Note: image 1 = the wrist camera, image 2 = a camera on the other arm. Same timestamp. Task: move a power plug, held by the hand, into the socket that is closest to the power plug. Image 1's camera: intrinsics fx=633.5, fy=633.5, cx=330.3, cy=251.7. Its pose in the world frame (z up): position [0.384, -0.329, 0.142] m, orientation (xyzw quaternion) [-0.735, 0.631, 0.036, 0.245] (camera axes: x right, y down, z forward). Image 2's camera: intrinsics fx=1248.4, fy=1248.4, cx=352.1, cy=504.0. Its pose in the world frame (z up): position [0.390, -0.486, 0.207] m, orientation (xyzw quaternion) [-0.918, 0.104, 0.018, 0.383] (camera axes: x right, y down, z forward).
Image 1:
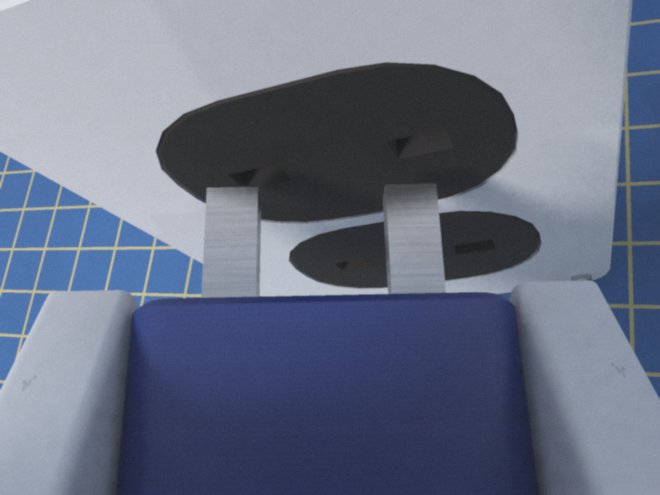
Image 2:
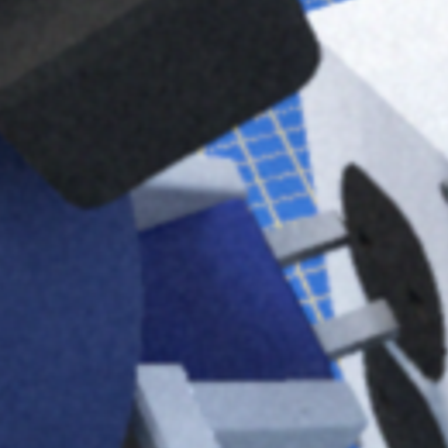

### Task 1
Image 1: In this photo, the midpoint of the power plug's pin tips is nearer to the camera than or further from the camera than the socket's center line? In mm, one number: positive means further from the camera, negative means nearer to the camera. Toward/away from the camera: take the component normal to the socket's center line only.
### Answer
-0.1
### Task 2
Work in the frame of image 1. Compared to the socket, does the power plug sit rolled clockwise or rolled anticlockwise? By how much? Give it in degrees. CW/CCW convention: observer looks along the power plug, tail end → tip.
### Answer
21° clockwise
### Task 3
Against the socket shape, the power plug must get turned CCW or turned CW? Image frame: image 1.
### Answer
CCW
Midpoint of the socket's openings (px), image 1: (336,161)
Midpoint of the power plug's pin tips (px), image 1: (321,189)
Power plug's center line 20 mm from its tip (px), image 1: (324,345)
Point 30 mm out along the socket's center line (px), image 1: (343,398)
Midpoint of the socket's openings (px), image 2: (390,273)
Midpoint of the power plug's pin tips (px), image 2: (367,271)
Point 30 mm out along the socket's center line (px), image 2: (240,327)
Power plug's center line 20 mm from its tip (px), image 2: (267,307)
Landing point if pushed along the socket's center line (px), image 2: (386,264)
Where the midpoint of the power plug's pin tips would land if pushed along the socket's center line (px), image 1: (321,161)
